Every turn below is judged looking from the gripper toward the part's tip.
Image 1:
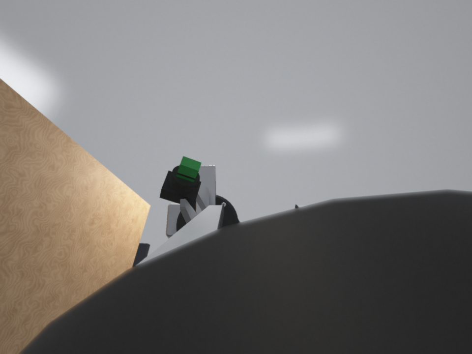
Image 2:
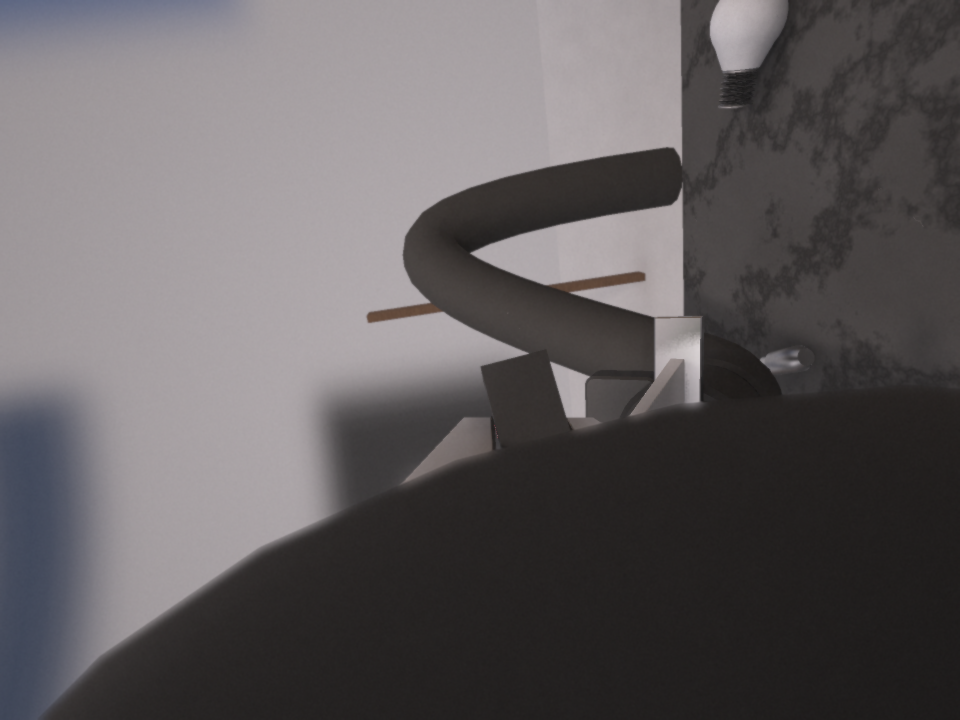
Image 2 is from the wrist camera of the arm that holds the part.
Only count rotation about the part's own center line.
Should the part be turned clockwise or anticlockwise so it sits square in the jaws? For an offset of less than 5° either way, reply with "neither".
clockwise

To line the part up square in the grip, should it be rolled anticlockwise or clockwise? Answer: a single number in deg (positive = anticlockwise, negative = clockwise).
-15

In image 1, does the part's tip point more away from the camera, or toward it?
toward
